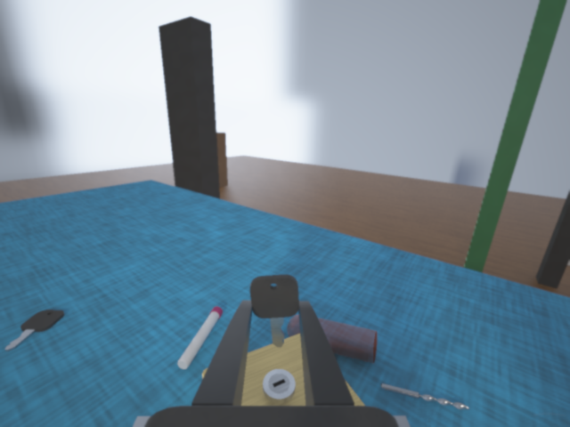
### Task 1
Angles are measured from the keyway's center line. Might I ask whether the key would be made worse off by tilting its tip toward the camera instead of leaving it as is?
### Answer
No

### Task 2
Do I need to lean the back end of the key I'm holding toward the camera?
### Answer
No.

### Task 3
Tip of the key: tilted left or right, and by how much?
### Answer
Right by 5°

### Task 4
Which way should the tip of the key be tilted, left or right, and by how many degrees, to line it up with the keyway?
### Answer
Left, 5 degrees

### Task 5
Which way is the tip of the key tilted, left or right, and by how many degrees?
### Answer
Right, 5 degrees

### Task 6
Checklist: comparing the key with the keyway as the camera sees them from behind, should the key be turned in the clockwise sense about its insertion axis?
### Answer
No

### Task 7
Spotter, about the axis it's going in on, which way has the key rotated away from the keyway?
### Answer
Clockwise
